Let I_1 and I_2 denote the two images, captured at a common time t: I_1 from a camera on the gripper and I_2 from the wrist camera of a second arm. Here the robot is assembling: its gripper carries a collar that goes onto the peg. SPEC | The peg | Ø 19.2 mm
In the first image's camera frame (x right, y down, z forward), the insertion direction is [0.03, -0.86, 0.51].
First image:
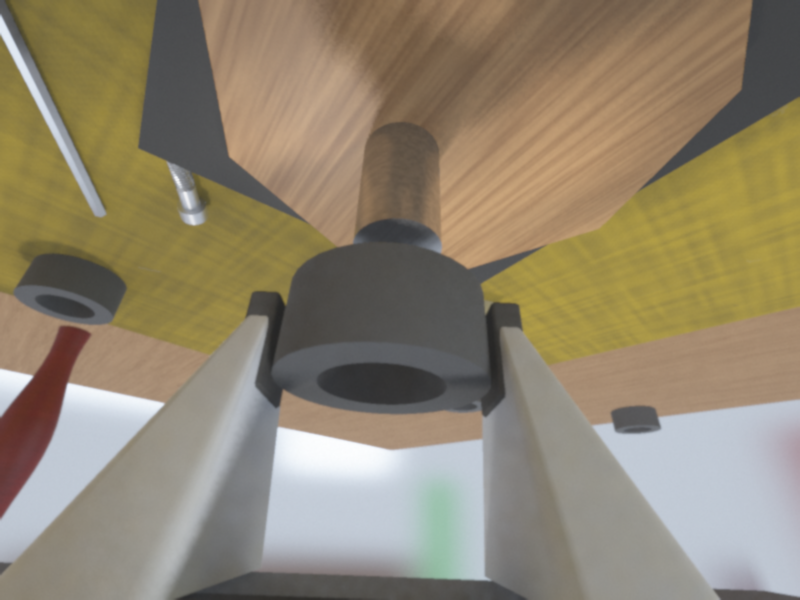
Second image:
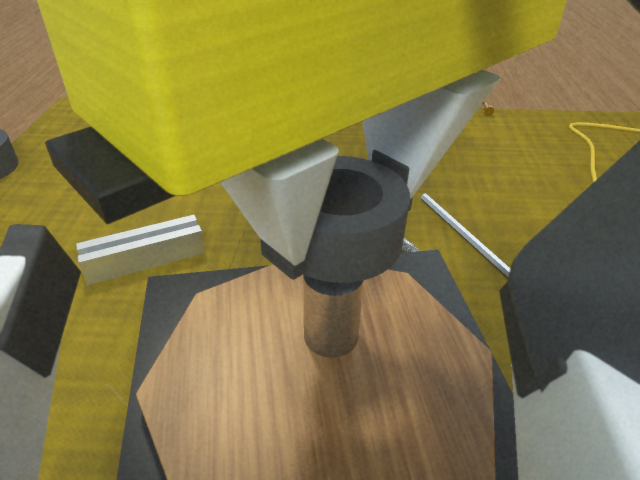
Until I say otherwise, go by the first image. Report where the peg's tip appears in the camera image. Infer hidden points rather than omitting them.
[397, 248]

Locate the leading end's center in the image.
[387, 301]

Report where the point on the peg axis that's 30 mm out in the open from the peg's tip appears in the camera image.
[390, 384]

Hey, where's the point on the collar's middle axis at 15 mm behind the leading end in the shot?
[382, 373]

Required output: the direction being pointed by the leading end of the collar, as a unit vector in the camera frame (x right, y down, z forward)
[0.04, -0.86, 0.51]

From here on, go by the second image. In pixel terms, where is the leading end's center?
[338, 239]

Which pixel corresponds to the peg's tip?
[333, 273]

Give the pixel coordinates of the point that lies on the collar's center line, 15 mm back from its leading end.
[341, 197]

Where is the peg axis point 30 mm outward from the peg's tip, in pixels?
[337, 194]

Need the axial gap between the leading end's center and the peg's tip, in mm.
13.3 mm

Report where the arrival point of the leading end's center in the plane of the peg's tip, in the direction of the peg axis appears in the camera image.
[337, 271]

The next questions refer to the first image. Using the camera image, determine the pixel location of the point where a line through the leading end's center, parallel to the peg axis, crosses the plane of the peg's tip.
[390, 248]
